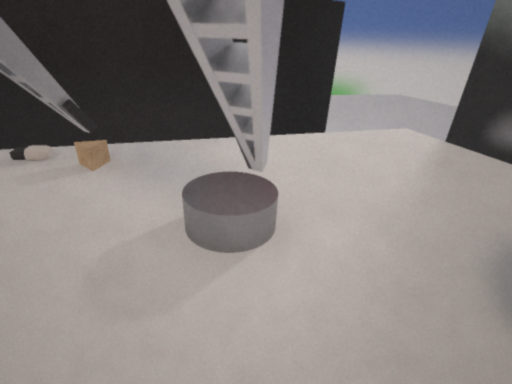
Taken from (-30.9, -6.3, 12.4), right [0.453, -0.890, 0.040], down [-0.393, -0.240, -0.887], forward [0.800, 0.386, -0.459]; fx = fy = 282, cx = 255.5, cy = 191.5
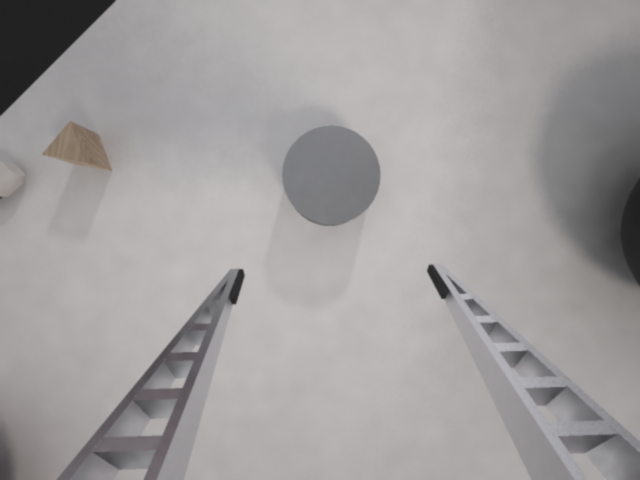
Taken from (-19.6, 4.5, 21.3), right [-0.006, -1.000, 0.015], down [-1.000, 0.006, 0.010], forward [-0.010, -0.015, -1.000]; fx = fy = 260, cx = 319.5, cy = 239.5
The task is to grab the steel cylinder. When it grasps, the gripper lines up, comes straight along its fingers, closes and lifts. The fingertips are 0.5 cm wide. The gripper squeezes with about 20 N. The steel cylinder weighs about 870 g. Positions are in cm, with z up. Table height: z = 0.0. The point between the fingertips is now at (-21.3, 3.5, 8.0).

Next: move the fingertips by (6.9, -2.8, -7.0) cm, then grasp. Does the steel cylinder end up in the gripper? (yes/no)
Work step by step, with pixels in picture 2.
Open fingertips: (304, 170) and (424, 168)
Their height above the table: 1.0 cm
Way in: a finger hits the steel cylinder at (300, 186).
Answer: no
